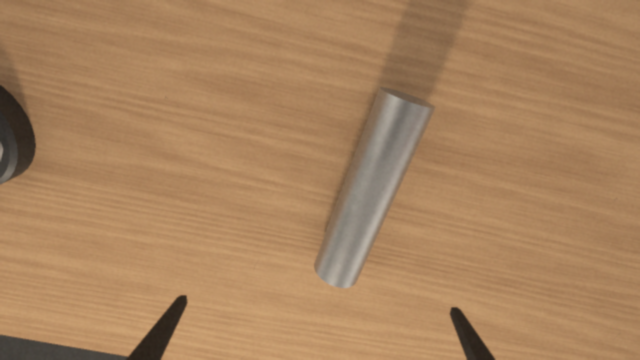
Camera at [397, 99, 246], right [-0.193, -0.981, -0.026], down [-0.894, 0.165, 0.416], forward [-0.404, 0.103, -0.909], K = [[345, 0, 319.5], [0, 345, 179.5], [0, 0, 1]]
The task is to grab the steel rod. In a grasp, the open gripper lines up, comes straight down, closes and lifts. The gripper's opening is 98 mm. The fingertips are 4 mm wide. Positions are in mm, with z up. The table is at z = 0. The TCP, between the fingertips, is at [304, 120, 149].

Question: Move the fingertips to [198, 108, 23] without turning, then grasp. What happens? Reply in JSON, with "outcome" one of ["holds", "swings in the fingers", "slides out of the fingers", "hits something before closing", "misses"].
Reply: {"outcome": "misses"}
